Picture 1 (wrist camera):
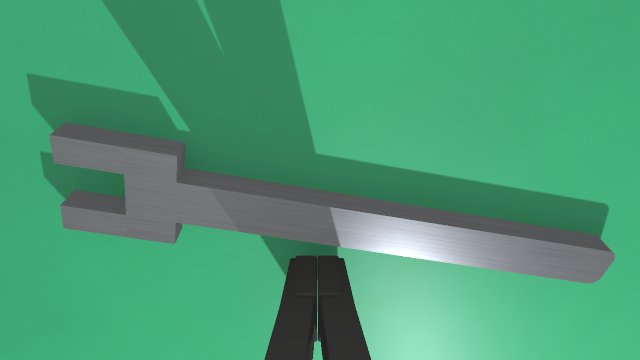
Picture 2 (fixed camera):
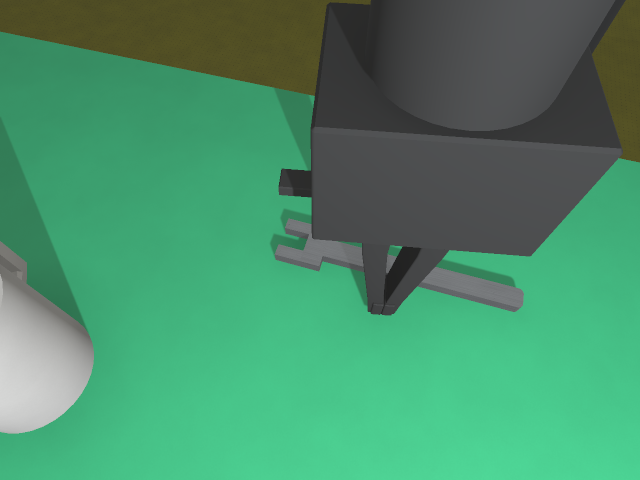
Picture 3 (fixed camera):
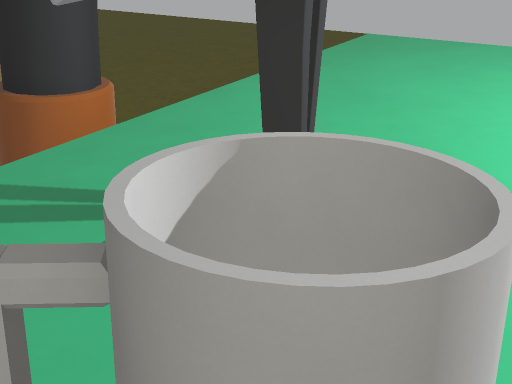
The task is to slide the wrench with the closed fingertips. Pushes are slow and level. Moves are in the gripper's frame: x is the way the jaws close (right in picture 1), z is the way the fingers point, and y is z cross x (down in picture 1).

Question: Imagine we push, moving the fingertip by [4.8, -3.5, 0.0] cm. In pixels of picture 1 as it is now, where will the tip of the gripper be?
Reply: [482, 190]

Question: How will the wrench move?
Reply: It slides, and turns counterclockwise by about 20° (seen from above).
